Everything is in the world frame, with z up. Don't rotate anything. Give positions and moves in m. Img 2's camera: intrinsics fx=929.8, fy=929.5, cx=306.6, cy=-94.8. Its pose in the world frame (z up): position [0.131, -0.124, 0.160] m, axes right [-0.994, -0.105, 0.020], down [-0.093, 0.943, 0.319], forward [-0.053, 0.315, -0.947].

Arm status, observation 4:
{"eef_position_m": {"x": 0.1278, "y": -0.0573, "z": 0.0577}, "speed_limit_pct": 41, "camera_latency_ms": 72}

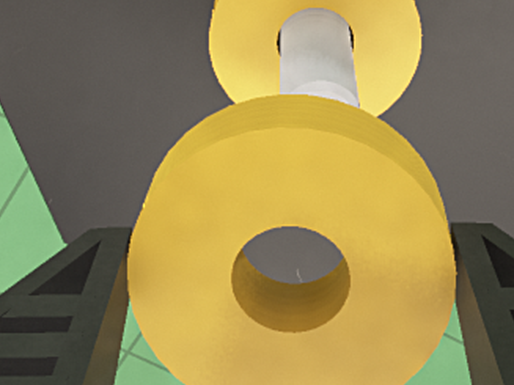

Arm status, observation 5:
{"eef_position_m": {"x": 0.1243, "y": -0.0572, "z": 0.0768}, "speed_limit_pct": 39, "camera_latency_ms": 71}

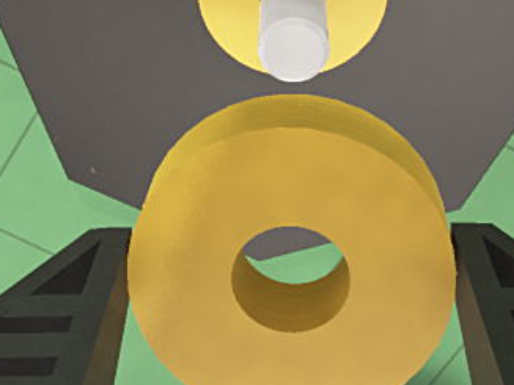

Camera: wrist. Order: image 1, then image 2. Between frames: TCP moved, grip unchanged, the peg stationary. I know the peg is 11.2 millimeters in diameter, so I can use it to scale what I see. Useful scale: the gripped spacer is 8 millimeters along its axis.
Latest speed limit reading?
39%

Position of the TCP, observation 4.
{"x": 0.1278, "y": -0.0573, "z": 0.0577}
